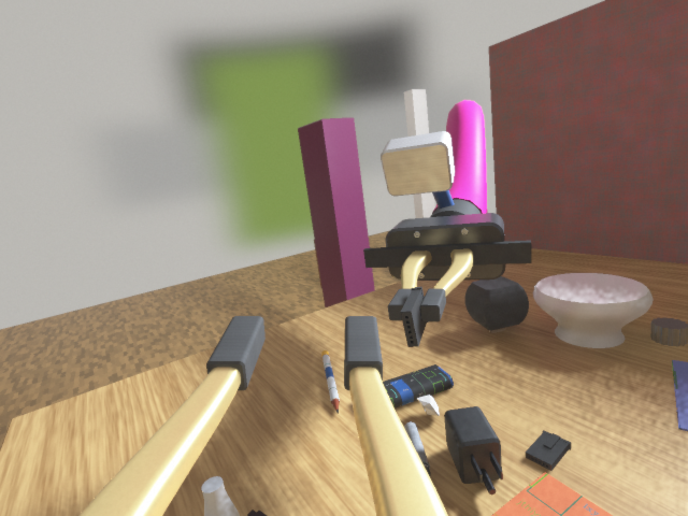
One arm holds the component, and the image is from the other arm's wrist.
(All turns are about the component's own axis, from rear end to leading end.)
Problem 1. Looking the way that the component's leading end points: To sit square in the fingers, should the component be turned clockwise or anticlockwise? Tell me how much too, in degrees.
5° anticlockwise
